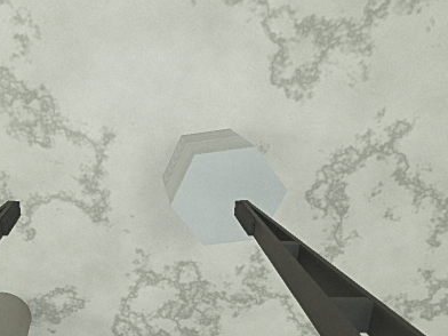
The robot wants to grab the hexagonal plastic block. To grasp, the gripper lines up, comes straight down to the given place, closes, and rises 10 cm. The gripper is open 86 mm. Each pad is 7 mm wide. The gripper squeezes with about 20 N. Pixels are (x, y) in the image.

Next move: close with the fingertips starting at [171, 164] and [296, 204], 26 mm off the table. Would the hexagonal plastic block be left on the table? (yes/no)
no
